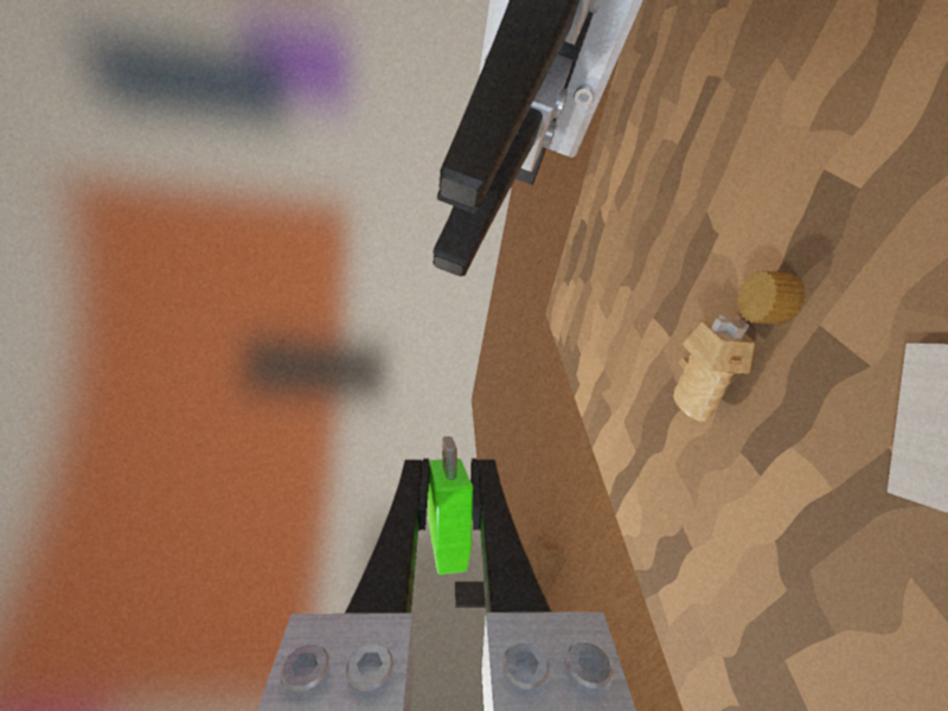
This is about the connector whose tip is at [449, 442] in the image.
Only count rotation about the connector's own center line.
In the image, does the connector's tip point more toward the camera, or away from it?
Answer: toward
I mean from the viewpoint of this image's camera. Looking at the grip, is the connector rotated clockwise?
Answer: no
